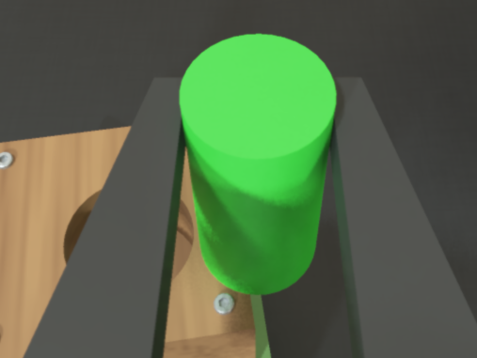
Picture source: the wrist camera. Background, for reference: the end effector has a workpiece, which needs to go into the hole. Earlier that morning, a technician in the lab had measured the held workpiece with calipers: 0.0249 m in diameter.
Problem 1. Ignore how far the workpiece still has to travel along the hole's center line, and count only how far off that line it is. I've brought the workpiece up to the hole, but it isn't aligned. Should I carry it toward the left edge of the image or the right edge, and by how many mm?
The left edge, 27.1 mm
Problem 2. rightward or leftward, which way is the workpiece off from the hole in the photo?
rightward
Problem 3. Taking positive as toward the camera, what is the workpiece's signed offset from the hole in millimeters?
+5.7 mm
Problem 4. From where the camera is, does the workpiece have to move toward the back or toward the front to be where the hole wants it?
back
